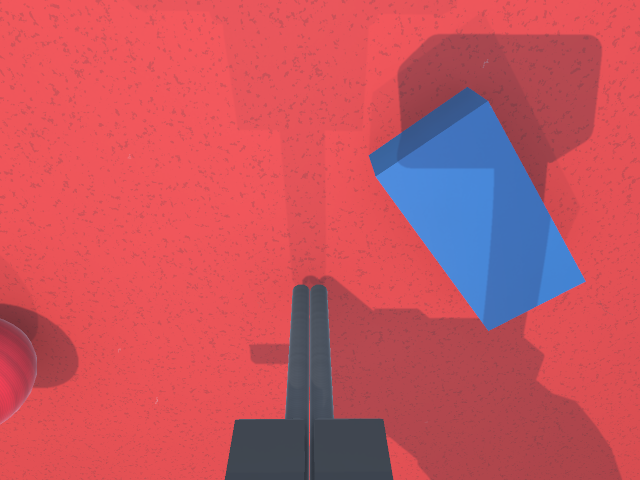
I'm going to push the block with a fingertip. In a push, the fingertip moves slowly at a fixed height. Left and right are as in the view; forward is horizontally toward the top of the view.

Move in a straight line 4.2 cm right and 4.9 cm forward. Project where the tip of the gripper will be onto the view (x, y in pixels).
[443, 175]

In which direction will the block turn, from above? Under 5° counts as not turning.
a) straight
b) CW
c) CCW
b

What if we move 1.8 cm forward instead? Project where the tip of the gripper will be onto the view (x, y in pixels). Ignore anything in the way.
[309, 259]

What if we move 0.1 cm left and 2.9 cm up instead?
[306, 360]
